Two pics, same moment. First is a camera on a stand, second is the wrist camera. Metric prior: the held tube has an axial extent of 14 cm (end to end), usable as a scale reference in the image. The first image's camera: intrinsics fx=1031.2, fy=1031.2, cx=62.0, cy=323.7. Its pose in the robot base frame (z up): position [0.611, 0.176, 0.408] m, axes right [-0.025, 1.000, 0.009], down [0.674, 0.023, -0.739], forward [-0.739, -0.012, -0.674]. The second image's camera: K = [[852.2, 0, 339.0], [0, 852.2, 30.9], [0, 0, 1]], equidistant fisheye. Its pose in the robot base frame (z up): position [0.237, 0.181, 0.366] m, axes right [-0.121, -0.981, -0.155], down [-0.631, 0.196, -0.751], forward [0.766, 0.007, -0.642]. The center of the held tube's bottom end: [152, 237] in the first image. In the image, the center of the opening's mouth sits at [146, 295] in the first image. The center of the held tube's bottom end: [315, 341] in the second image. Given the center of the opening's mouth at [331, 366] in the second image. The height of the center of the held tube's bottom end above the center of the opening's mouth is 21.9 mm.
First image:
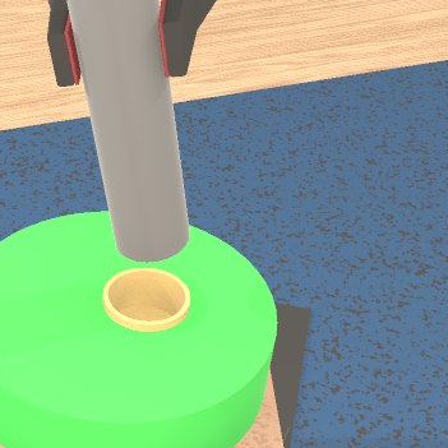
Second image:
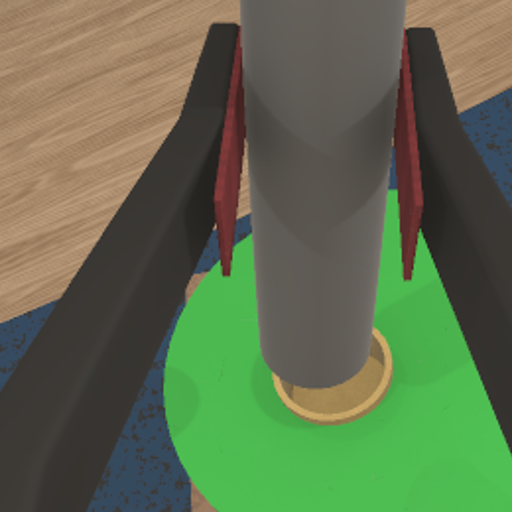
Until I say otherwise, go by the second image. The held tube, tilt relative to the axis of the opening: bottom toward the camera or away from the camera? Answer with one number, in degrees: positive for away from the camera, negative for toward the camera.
-1
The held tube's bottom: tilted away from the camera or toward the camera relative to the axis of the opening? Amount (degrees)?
1° toward
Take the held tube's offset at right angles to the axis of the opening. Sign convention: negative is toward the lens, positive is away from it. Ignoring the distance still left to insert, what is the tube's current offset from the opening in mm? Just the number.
-4
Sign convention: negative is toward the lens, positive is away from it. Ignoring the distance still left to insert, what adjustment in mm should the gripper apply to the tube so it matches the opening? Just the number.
4
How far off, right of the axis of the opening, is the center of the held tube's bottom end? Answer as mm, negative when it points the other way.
-2
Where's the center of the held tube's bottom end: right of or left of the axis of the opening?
Left
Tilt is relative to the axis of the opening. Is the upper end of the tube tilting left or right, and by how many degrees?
Right, 11 degrees
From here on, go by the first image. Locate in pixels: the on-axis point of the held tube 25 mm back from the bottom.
[142, 178]
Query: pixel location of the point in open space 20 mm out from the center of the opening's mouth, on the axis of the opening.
[150, 250]
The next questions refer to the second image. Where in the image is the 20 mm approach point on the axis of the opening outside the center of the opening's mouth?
[317, 328]
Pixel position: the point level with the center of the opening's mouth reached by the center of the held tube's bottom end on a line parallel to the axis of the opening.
[331, 382]
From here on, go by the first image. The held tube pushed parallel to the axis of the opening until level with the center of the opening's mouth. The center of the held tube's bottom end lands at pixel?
[148, 286]
